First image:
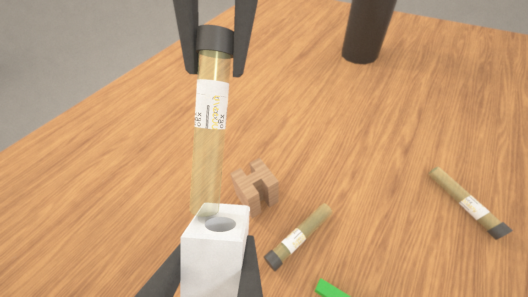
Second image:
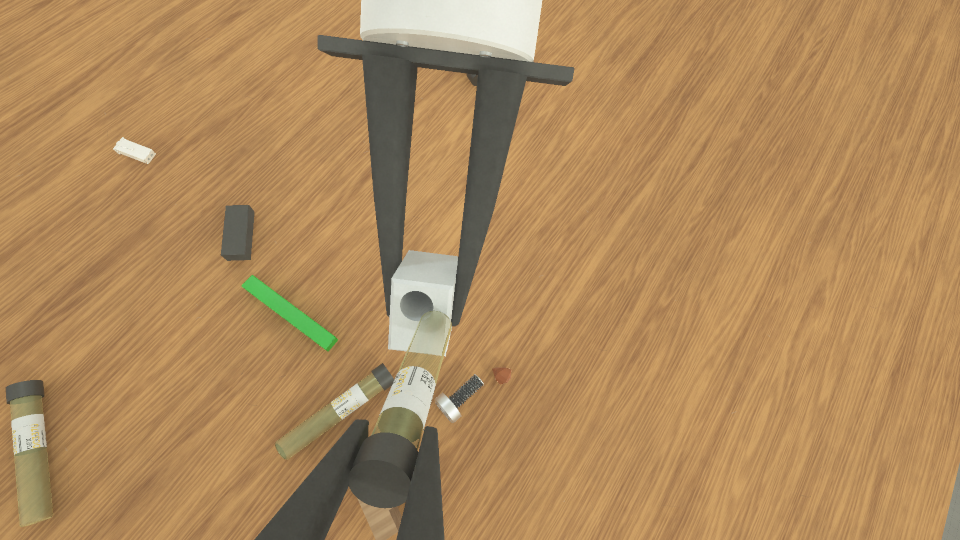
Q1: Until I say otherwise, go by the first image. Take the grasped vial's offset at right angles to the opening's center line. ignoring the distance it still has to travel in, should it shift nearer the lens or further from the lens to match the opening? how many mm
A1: nearer the lens, 8.5 mm

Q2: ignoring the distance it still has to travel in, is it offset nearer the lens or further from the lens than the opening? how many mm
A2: further from the lens, 8.5 mm

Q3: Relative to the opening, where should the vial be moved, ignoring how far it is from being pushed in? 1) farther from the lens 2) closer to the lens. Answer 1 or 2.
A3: 2

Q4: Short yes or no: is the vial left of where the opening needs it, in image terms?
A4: Yes

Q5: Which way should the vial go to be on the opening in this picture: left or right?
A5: right

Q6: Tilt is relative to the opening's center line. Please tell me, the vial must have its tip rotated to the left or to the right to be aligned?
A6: To the right.
